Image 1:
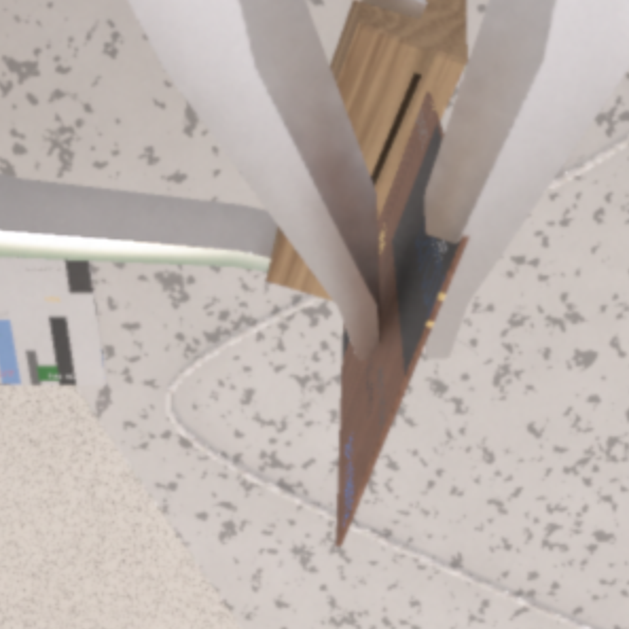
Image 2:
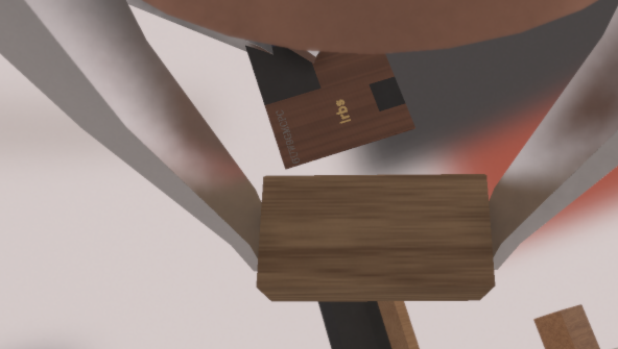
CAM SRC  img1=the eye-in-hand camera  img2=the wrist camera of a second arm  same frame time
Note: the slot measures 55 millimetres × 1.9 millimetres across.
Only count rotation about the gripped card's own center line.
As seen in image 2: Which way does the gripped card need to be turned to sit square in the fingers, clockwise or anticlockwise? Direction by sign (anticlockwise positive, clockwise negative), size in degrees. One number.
-21
